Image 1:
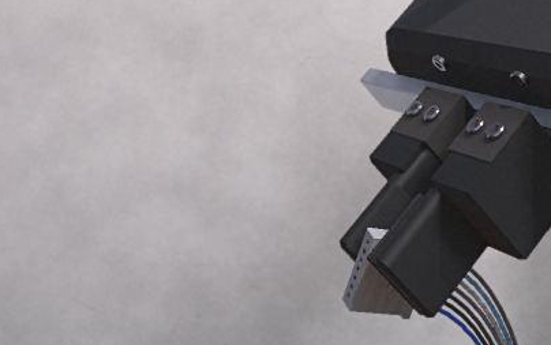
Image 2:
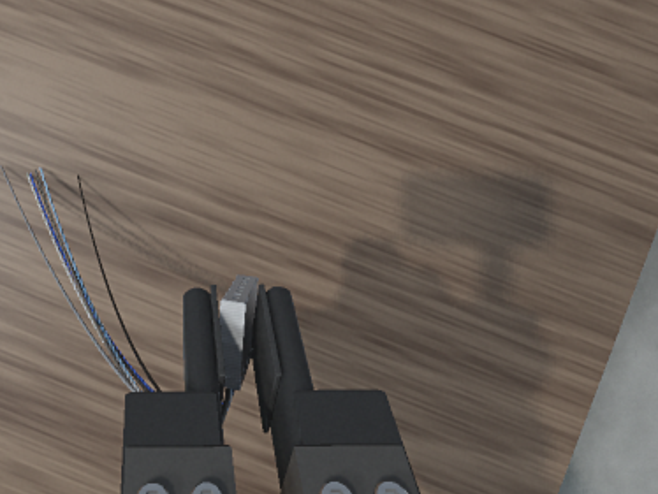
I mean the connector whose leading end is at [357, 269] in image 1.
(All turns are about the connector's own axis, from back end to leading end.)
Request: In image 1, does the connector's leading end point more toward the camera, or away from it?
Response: Toward
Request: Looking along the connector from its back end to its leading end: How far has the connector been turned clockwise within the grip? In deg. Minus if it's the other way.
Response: -17
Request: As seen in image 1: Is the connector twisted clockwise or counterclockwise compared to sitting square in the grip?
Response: Clockwise
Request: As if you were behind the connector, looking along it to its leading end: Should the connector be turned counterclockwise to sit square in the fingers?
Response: No
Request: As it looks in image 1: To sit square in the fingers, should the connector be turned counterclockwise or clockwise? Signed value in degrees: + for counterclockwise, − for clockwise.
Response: 17
